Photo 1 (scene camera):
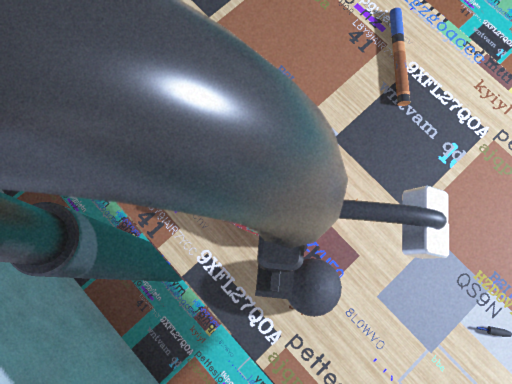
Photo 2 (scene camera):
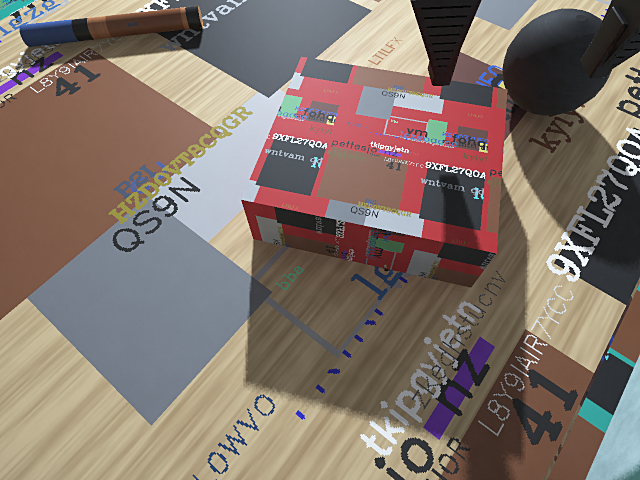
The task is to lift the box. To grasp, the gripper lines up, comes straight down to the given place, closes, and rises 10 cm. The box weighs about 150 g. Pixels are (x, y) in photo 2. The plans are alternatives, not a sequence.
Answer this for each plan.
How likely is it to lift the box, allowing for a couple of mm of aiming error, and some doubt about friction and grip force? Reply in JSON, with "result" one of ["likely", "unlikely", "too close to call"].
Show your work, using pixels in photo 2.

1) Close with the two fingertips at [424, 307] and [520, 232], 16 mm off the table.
Way in: clear.
The fingers overlap it by 26 mm from their tips.
They meet a corner or a slope.
That's too steep for friction to hold.
Answer: {"result": "unlikely"}

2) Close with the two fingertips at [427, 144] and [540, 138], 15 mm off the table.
Way in: a finger hits the box at [423, 122].
Answer: {"result": "unlikely"}
